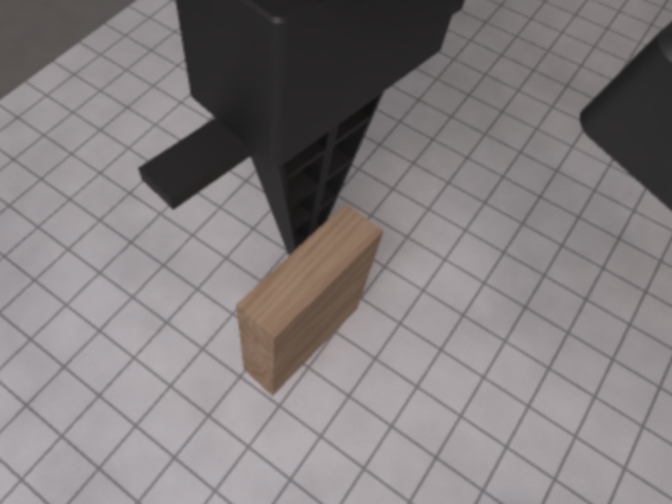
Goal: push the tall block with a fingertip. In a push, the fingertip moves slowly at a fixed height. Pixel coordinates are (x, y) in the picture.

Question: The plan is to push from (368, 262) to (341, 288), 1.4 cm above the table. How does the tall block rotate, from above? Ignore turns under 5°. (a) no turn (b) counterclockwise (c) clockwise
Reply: a
